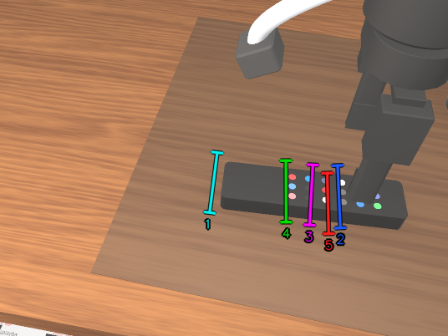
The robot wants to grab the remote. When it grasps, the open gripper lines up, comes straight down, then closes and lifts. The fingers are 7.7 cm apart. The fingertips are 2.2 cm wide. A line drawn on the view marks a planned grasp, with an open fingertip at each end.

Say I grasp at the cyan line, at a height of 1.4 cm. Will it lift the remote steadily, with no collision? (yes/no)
no
